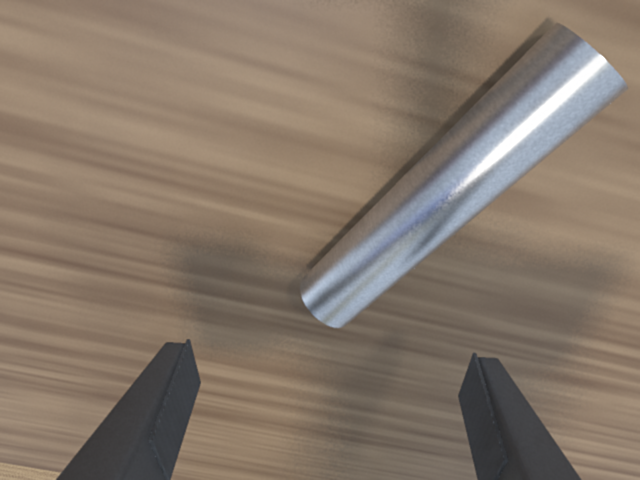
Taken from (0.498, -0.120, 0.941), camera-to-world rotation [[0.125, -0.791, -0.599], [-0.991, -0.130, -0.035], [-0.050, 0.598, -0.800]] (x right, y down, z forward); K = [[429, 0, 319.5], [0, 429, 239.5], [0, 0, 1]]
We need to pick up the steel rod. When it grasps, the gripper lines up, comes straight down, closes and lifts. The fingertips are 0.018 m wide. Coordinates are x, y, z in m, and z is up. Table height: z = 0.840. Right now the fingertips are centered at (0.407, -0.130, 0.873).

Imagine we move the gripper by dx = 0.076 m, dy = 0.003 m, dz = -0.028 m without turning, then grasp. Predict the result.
A finger hits the steel rod on the way in.

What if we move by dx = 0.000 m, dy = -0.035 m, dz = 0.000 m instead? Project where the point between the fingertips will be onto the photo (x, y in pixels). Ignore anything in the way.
(464, 384)
